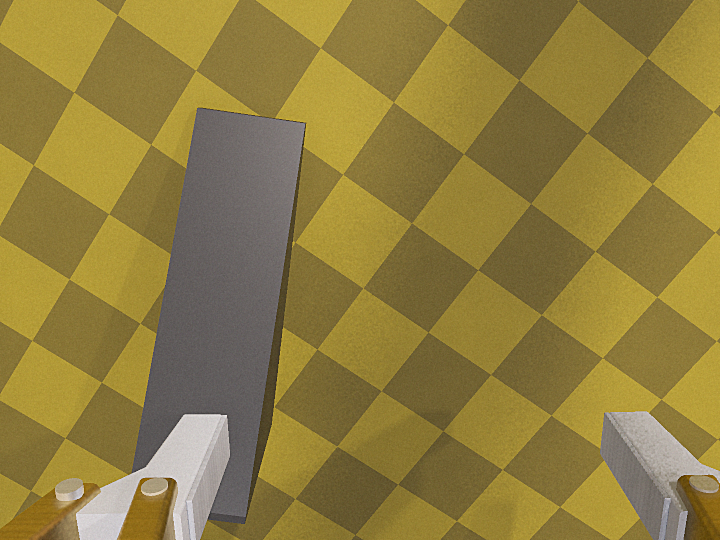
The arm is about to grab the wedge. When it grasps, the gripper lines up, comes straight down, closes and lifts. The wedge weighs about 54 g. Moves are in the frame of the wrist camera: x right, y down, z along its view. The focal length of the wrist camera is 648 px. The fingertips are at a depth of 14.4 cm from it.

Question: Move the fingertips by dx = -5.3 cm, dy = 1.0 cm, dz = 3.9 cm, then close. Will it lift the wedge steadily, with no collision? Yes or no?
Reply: Yes

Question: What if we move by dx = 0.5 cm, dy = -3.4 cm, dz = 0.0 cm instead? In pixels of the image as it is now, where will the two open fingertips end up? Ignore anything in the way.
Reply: (249, 285) and (622, 281)
